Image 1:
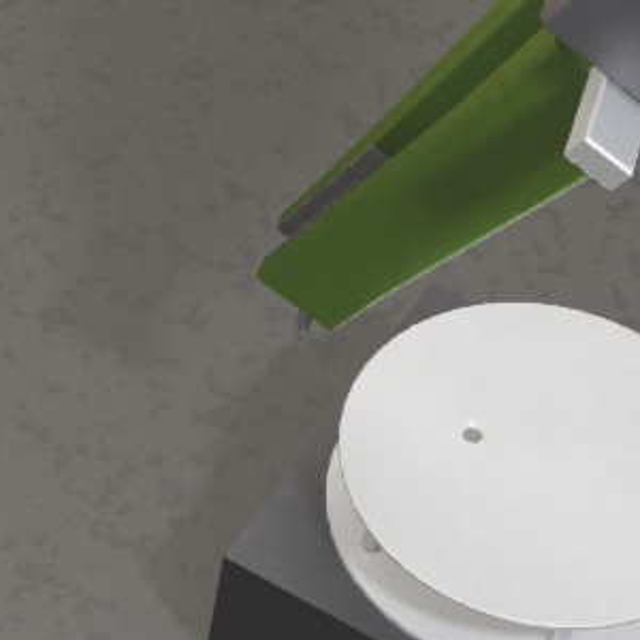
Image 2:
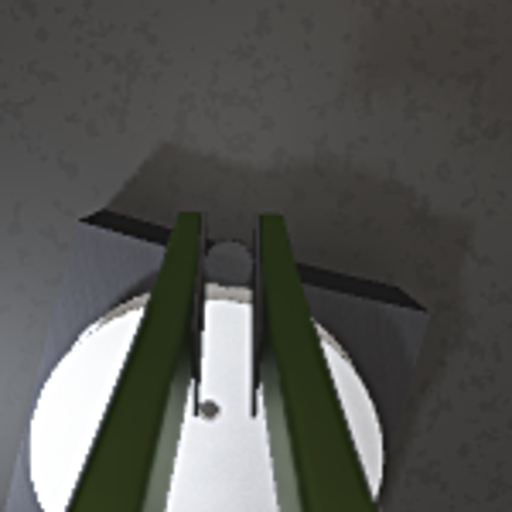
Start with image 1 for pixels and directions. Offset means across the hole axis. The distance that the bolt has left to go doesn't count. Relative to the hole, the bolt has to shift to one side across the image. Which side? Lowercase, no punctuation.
right
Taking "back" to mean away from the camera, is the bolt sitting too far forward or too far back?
too far back
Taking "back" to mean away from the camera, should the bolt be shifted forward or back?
forward
